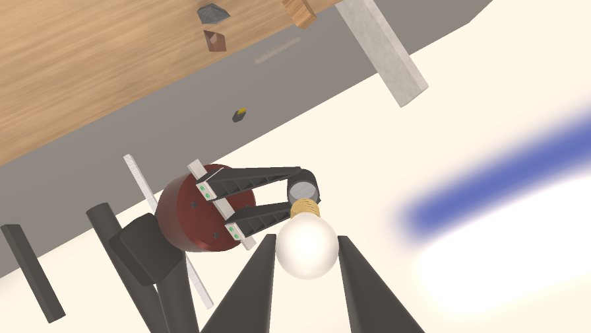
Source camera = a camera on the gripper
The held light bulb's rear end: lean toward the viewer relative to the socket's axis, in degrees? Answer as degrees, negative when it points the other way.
-6.9
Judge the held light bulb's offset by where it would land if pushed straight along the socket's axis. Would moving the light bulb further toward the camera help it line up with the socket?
Yes
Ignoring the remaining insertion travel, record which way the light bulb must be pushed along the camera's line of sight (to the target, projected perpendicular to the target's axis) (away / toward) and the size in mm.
Toward, 2 mm
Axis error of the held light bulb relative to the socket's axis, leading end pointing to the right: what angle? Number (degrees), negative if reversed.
1.9
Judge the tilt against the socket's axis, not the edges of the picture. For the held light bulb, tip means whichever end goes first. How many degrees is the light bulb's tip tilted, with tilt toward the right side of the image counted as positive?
1.9°
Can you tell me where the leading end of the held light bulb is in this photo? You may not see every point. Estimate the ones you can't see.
[305, 210]
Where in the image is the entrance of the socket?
[303, 195]
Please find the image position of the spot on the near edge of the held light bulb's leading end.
[303, 198]
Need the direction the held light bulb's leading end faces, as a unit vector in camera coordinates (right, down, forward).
[0.00, -0.37, 0.93]
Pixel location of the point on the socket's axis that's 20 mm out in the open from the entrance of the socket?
[304, 207]
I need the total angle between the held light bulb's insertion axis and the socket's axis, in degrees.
7.2
